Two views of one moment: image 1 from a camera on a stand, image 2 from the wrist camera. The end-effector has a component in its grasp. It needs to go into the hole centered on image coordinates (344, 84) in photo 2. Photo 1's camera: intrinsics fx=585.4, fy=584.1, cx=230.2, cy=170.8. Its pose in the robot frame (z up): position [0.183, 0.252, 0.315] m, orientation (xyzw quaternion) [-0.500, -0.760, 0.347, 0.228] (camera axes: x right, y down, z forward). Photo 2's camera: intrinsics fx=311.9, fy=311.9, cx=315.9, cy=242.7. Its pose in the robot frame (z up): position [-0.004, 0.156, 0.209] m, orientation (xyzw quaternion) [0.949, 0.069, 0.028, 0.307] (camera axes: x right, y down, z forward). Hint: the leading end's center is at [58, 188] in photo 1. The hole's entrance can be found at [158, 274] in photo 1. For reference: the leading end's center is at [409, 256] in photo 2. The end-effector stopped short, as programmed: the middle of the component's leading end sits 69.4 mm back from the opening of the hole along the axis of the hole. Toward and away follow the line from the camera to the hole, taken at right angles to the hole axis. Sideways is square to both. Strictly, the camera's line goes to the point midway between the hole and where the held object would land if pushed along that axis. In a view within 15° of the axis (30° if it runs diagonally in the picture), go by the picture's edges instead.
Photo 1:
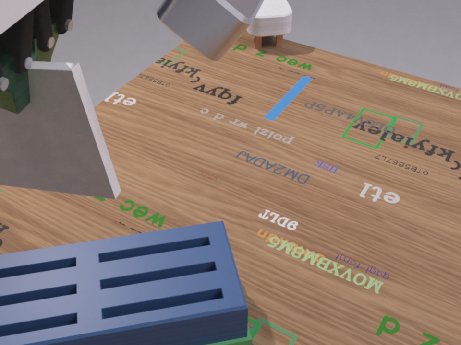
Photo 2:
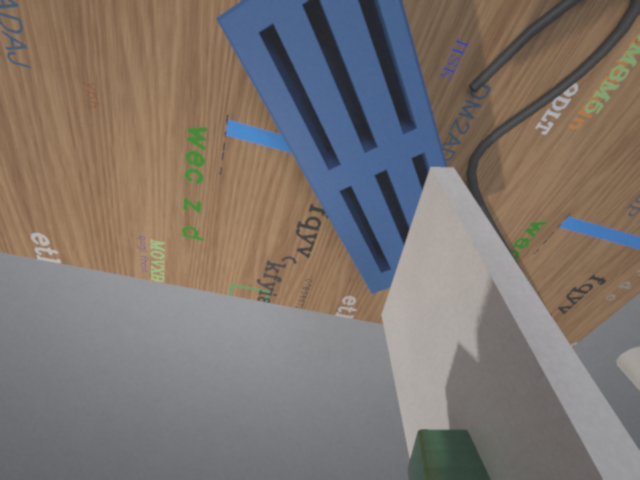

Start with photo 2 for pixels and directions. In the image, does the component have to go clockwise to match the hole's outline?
No.
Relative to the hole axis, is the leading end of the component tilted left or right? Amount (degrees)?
3° right
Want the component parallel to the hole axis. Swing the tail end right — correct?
Yes
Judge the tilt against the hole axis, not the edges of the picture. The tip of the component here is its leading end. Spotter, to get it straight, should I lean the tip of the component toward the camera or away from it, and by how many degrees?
Away from the camera, 7°
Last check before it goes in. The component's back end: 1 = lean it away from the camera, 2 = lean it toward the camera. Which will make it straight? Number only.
2
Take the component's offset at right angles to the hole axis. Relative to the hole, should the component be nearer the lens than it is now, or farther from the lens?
Nearer
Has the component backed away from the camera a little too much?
Yes
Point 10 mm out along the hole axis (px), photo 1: [157, 262]
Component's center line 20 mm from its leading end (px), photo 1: [43, 153]
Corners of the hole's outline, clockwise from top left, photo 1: [100, 279], [214, 261], [216, 270], [100, 289]
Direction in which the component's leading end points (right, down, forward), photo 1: [0.13, 0.77, 0.63]
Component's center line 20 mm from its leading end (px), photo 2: [427, 312]
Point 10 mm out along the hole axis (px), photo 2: [346, 88]
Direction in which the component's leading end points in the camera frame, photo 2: [-0.02, -0.69, 0.73]
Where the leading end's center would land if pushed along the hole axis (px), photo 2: [373, 168]
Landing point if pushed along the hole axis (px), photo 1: [83, 283]
